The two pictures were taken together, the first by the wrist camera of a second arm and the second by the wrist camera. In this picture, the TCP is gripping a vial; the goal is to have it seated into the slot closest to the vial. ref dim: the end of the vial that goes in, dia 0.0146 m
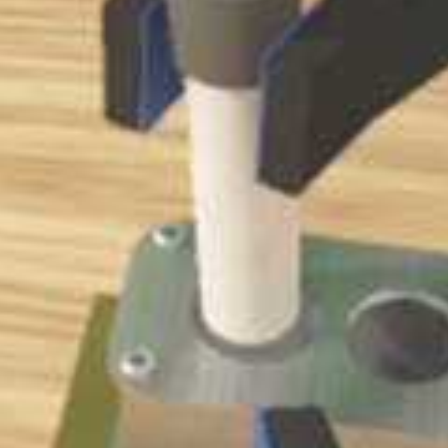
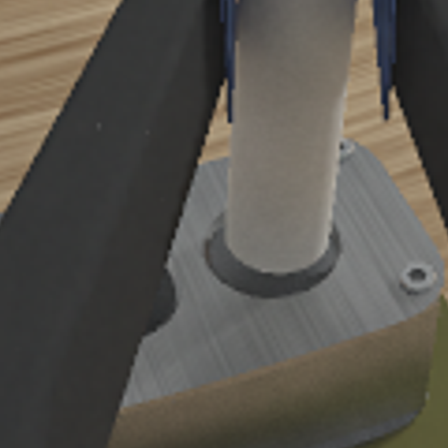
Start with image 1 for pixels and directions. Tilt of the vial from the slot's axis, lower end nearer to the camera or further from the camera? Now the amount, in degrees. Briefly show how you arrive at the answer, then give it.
If it were straight, the vial would be seen about 43° from end-on
It's seen about 42° from end-on
Its back end leans 43 - 42 = 1° nearer to the camera, so its lower end points further from the camera
Final answer: 1° further

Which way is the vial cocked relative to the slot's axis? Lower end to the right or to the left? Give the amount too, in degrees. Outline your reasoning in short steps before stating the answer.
Lower end at (251, 311)
50 mm back along its center line: (238, 59)
If it were straight, that would be at (272, 54)
The difference has a component of 33.1 px to the left
At about 7.49 px/mm, that's 33.1 / 7.49 = 4.4 mm
Its back end leans asin(4.4 / 50) = 5° that way, so its lower end points to the right
Final answer: 5° right
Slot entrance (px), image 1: (255, 315)
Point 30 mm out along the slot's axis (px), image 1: (268, 170)
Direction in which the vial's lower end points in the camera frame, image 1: [0.13, 0.71, 0.70]
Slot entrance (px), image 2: (272, 245)
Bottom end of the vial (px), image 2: (276, 240)
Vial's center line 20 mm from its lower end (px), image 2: (285, 137)
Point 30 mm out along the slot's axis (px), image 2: (270, 95)
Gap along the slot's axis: 0.8 mm
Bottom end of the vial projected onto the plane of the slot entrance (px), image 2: (276, 243)
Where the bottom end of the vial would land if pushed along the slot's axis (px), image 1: (251, 314)
